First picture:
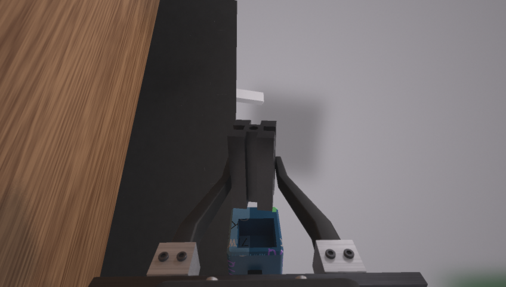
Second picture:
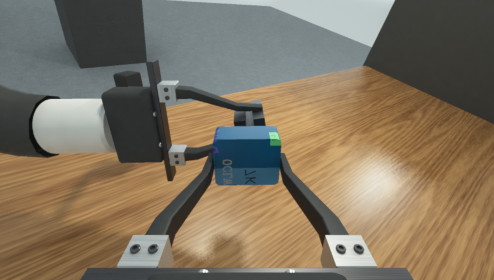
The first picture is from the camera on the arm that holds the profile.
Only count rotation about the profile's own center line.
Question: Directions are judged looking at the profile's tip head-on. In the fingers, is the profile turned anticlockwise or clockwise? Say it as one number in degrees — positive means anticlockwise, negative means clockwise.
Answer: 8
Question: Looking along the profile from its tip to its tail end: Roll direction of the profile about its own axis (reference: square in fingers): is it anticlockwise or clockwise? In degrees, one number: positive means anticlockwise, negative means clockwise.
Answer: 8
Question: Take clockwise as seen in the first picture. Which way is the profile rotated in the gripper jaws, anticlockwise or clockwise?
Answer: Clockwise
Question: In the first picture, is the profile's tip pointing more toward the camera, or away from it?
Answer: Away
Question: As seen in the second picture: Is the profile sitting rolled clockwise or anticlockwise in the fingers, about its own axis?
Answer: Anticlockwise
